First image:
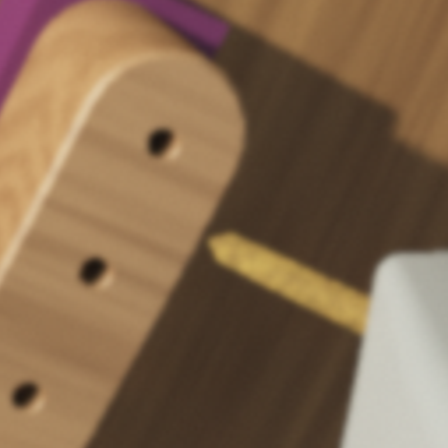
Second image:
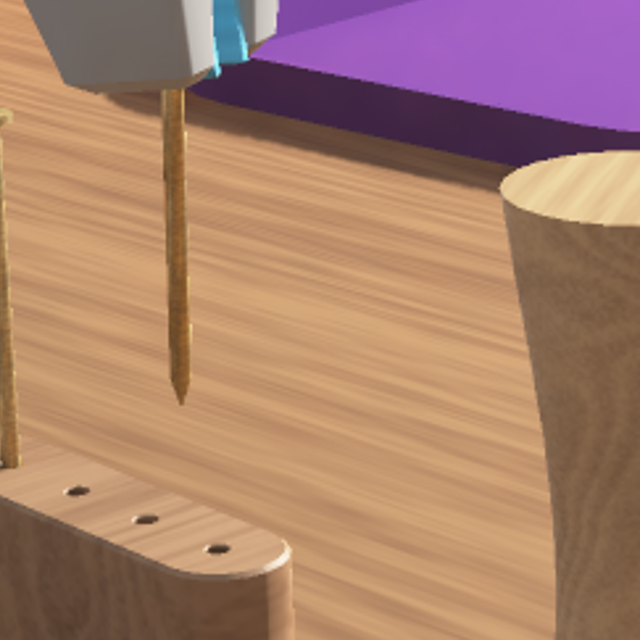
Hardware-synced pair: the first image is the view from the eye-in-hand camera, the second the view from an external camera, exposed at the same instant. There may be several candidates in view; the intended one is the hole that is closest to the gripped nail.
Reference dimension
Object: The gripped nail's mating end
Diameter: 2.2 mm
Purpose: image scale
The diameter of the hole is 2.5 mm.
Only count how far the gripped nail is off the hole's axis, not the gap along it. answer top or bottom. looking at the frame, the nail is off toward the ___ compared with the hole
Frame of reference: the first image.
bottom

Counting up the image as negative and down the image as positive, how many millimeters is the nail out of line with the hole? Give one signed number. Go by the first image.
+3 mm

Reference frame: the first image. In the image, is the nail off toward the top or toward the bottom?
Bottom

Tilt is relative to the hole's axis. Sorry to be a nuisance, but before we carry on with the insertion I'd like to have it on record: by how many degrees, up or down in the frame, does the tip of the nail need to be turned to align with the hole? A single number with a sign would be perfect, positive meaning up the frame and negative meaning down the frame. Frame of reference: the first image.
+5°

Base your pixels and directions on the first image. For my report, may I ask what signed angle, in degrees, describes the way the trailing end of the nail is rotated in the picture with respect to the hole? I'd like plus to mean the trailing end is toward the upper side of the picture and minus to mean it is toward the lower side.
+5°

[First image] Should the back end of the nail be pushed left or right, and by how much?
Left, 9°

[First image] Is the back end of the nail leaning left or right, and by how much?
Right, 9°
